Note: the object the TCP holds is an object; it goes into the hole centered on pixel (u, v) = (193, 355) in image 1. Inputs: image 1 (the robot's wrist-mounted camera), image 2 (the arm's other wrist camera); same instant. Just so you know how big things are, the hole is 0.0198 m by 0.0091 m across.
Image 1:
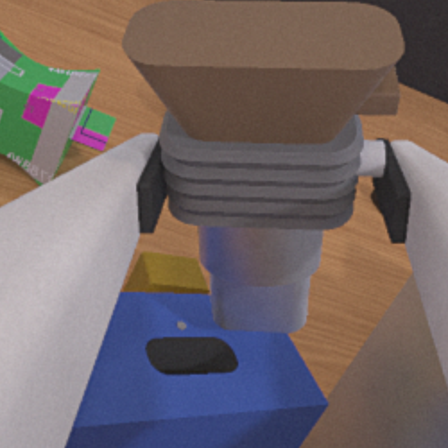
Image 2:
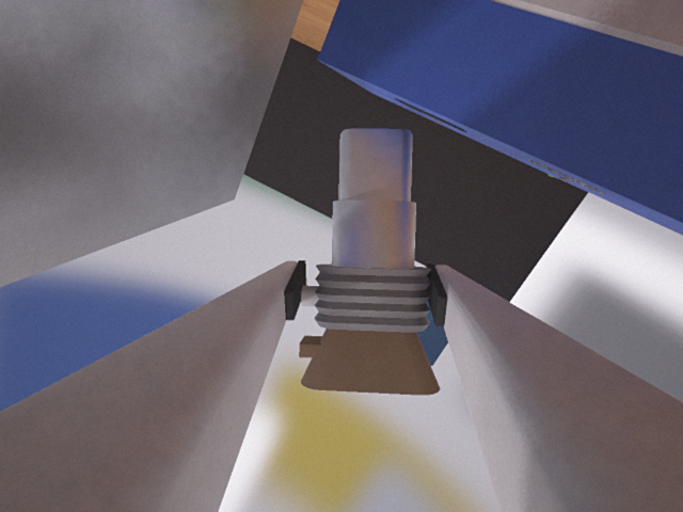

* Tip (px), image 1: (259, 314)
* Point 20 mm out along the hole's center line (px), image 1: (235, 278)
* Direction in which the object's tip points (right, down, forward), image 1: [0.02, 0.76, 0.65]
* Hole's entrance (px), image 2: (430, 115)
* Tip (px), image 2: (376, 133)
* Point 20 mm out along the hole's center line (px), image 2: (391, 190)
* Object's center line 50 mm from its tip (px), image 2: (371, 320)
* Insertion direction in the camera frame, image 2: [0.41, -0.84, -0.35]
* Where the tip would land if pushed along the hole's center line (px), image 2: (392, 98)
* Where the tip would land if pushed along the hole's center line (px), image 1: (240, 346)
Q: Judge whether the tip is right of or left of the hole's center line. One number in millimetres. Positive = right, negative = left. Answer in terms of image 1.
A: 7.3
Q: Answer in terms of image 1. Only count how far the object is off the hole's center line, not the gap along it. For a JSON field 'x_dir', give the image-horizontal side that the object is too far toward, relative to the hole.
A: right
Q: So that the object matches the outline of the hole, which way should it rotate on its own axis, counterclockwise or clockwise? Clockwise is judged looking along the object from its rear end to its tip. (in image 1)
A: Counterclockwise
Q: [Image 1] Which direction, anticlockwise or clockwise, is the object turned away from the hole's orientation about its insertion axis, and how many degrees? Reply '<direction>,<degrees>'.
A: clockwise,26
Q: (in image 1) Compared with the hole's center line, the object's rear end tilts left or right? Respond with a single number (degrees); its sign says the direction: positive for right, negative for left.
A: -17
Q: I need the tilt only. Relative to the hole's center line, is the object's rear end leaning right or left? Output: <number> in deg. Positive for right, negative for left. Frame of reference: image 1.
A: -17
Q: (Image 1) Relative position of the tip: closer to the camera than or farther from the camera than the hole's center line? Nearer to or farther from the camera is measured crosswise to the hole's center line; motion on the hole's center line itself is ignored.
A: Farther
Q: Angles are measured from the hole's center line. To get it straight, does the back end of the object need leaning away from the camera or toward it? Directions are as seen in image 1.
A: Away from the camera
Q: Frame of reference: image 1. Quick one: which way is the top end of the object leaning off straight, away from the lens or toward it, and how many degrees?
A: Toward the lens, 26°
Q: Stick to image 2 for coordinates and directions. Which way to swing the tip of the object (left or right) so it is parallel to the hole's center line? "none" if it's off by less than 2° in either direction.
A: Right
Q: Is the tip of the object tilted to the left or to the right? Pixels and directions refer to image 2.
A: The tip is tilted to the left.
